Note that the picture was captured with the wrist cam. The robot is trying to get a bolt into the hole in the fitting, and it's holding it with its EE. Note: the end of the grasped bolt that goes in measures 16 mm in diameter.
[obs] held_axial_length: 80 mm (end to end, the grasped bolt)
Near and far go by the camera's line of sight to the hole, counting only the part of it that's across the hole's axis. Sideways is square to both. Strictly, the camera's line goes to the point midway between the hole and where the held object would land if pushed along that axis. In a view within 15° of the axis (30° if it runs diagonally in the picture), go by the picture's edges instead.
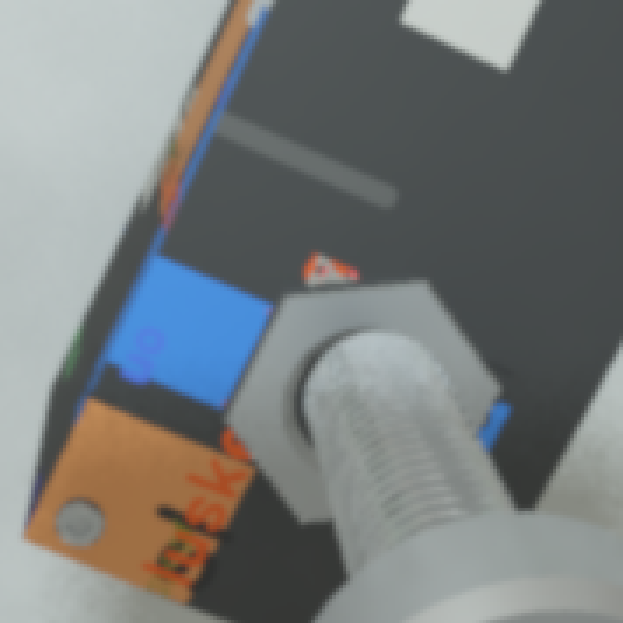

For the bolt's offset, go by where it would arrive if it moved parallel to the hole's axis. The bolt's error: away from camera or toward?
Toward the camera.
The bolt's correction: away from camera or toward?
Away from the camera.
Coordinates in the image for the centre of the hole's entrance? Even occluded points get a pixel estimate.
(364, 406)
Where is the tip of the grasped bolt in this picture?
(375, 395)
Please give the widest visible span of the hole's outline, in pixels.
140
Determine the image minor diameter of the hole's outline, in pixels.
129
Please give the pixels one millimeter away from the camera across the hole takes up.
7.8
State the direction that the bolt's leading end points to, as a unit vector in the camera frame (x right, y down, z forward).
[0.02, -0.17, 0.99]
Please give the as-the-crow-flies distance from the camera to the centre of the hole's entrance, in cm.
19.5 cm
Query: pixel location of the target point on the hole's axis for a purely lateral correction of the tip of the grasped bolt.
(378, 443)
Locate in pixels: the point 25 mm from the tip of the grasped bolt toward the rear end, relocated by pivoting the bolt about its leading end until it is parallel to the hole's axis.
(409, 480)
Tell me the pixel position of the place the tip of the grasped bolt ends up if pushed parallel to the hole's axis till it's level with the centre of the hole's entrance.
(361, 360)
